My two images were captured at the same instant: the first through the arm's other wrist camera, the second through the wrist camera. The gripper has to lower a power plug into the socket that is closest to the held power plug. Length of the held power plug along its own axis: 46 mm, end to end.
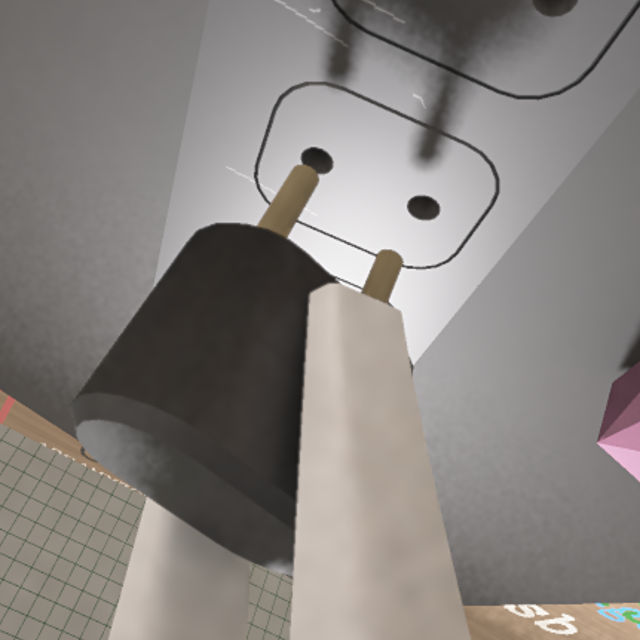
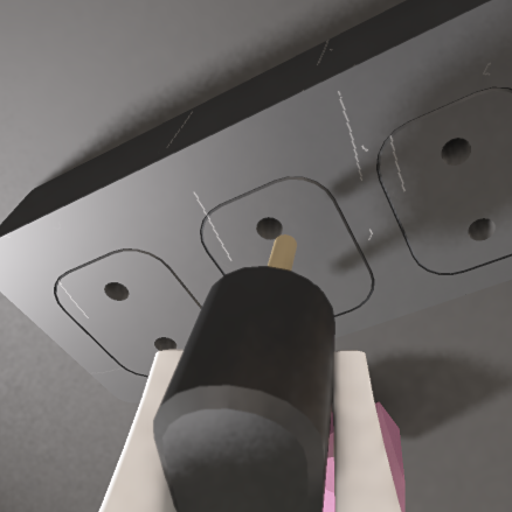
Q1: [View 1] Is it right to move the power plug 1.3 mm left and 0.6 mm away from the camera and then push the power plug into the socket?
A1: No. That move goes the wrong way. Swing the power plug's back end 4.7° right and 3.1° toward the camera, pivoting on its tip. Turn it 25.3° counterclockwise, as seen from its back end. Shift the power plug 1.3 mm right and 0.6 mm away from the camera. Then push it straight in.
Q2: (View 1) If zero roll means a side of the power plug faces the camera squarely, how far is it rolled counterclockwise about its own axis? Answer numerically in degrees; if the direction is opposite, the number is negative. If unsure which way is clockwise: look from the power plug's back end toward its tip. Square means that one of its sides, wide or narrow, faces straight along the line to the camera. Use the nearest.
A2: -25.7
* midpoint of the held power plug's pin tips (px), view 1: x=350, y=216
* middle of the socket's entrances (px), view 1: x=370, y=184
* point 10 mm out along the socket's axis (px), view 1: x=356, y=225
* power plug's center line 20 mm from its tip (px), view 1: x=300, y=316
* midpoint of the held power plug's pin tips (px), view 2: x=287, y=283
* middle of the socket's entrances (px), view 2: x=290, y=262
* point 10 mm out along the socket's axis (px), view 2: x=288, y=291
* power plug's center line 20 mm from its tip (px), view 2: x=271, y=351
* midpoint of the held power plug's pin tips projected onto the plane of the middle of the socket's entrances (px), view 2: x=289, y=256
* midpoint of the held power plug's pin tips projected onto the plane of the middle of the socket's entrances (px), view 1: x=364, y=179
